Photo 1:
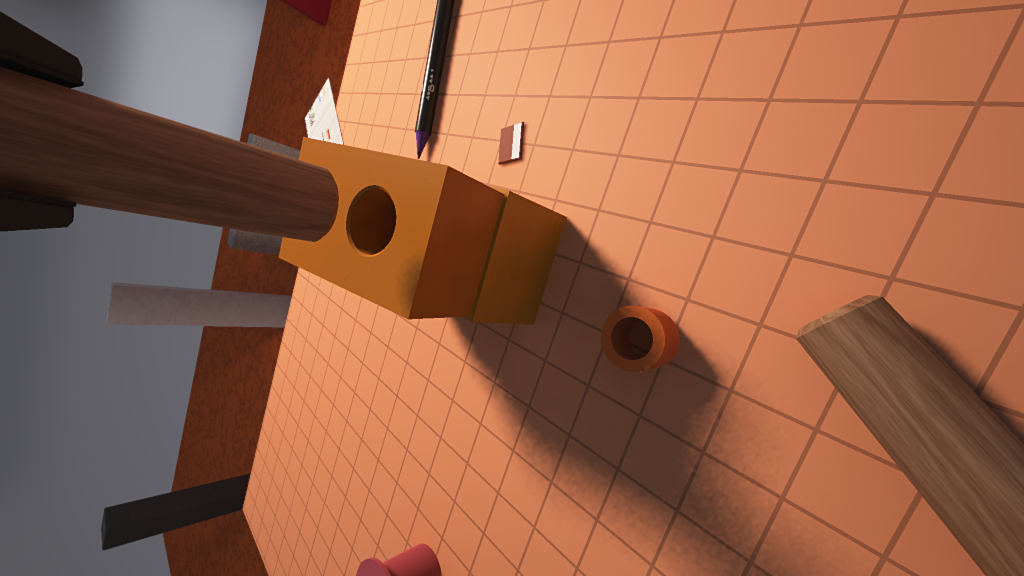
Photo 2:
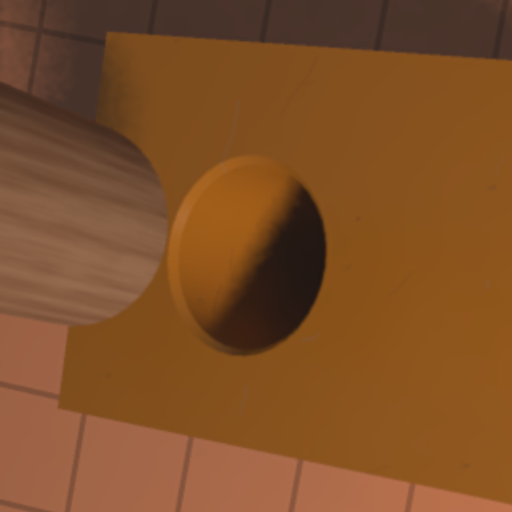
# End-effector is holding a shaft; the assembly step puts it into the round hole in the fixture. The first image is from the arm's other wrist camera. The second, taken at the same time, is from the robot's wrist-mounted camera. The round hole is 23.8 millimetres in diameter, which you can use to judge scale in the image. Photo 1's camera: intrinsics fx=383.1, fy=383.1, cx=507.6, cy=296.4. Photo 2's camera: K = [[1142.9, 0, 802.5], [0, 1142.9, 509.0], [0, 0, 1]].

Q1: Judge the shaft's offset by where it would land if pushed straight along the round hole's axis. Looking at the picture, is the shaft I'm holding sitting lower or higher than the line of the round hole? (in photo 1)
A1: higher
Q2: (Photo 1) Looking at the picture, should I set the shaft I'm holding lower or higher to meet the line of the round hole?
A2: lower
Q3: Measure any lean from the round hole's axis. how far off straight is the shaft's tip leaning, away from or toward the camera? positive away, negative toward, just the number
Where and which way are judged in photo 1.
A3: -11°
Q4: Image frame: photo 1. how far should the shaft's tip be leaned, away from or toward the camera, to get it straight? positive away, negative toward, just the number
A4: +11°
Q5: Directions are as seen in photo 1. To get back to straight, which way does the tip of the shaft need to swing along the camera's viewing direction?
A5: Away from the camera
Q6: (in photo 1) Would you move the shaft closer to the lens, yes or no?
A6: No
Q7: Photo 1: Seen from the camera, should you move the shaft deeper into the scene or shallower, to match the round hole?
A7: Deeper
